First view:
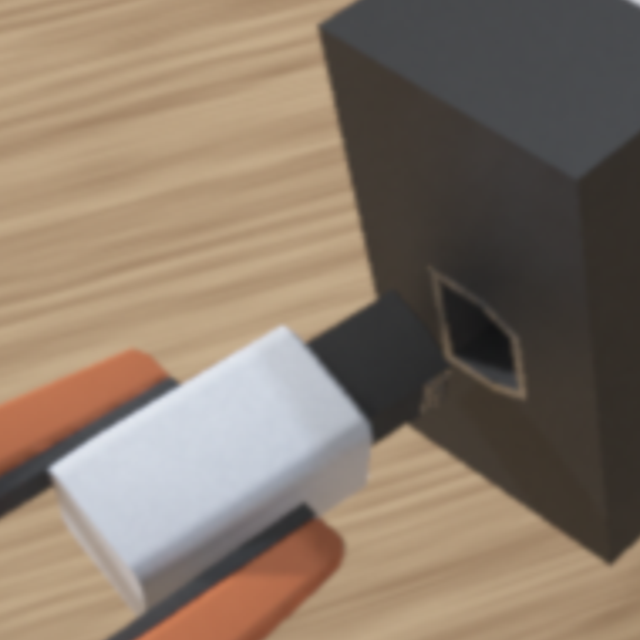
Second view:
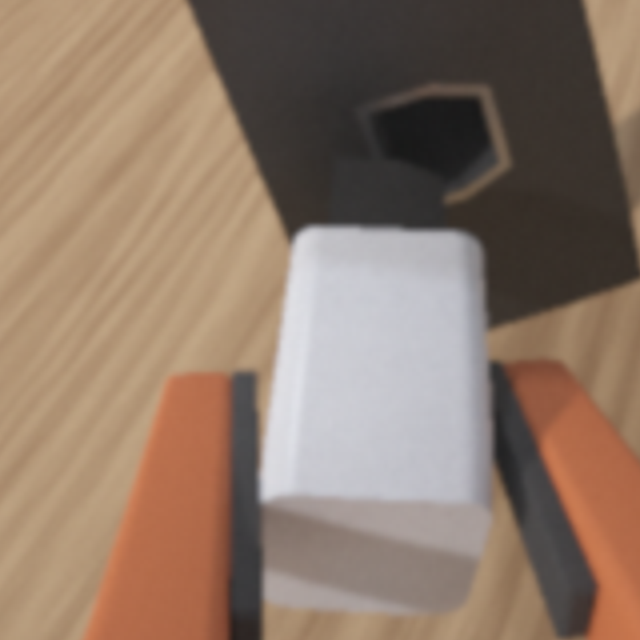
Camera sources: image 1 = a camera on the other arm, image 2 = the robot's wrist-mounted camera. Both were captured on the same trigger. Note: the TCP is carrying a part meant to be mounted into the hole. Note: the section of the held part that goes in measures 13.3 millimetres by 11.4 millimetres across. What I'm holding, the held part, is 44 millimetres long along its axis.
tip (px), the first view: (420, 348)
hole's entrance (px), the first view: (480, 341)
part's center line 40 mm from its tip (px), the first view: (129, 531)
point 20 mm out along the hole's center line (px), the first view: (356, 441)
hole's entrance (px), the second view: (438, 146)
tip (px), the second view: (386, 207)
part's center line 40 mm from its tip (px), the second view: (371, 521)
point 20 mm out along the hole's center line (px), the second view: (469, 266)
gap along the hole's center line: 3.6 mm
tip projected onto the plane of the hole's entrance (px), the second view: (382, 187)
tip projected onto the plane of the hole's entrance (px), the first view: (441, 331)
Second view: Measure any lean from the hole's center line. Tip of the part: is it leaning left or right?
Right.
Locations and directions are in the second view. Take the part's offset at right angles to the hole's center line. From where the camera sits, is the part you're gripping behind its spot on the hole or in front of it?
Behind
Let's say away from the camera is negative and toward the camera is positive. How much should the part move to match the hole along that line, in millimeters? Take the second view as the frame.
+3.7 mm
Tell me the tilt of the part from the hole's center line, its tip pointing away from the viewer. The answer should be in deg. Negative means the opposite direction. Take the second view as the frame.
-1
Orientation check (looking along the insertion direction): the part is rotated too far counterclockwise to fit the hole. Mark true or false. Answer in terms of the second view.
False
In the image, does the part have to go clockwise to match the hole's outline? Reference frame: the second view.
No.
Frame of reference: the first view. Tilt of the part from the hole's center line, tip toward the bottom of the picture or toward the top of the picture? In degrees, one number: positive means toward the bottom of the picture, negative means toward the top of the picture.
6
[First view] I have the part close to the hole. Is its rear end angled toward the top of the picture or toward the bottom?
Top
